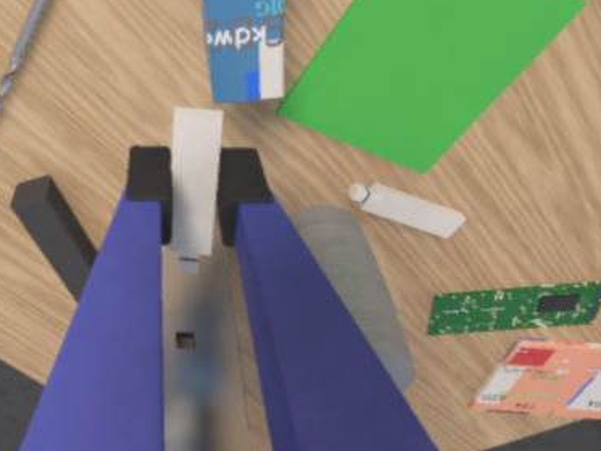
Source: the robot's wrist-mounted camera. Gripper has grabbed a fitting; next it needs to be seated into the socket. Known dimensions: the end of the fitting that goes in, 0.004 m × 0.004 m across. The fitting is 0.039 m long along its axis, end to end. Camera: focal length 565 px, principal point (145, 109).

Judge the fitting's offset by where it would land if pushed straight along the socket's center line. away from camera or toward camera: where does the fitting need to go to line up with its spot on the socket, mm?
toward camera, 2 mm

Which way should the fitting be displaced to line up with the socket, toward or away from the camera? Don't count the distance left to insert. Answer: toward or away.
toward

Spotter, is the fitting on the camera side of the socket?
No

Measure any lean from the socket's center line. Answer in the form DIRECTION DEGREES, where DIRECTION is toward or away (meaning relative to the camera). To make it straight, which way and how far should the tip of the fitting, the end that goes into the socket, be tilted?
away 7

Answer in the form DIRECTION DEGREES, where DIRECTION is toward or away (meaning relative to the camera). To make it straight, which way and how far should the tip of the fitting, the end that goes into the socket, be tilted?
away 7

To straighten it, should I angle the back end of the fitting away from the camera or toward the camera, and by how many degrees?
Toward the camera, 7 degrees

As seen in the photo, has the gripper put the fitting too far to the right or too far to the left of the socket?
It has put it too far to the left.

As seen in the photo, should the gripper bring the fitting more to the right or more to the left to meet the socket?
It should bring it more to the right.
